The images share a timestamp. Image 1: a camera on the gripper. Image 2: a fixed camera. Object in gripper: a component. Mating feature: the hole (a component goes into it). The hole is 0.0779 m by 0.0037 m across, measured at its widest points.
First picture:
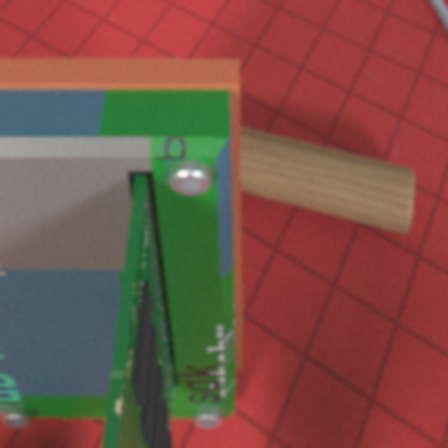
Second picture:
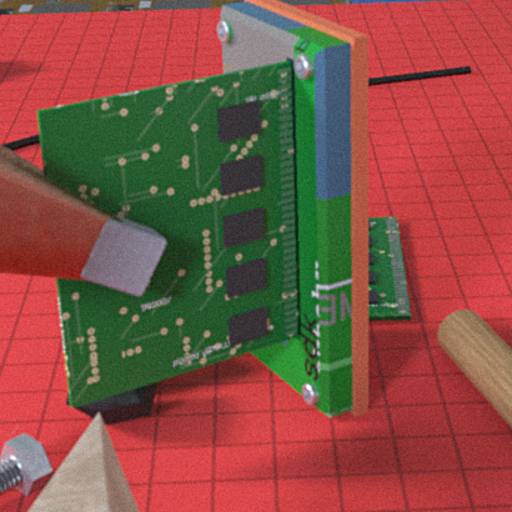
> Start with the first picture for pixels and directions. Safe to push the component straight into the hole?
Yes. It's lined up and straight, so slide it straight in.
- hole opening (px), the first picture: (156, 295)
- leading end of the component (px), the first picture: (157, 295)
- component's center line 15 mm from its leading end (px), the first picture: (147, 410)
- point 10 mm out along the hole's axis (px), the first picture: (150, 369)
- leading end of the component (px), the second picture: (293, 205)
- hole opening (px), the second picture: (294, 205)
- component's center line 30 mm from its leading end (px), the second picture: (189, 232)
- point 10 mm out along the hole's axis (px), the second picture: (260, 214)
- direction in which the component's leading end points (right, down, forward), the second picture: [0.85, -0.24, 0.47]
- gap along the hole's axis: 0.1 mm
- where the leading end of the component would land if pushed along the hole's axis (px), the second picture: (294, 204)
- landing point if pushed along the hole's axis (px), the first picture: (157, 294)
